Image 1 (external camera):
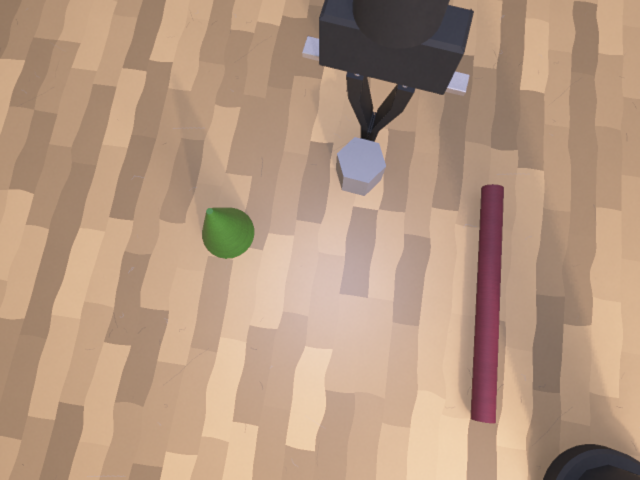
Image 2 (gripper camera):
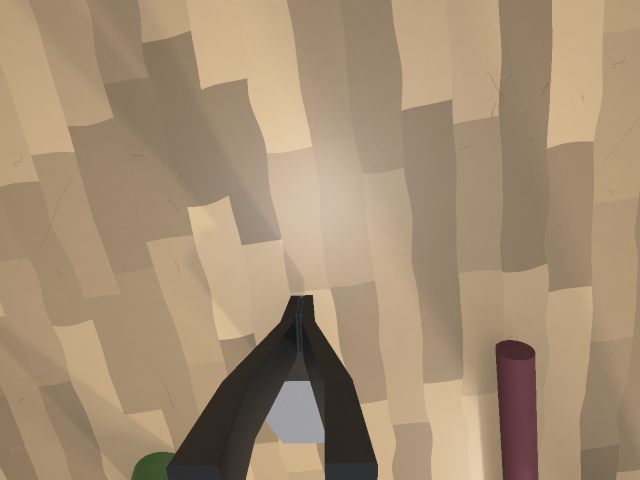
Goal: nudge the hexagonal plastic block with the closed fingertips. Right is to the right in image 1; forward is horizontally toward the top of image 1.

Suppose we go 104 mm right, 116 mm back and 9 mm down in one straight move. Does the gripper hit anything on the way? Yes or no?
Yes
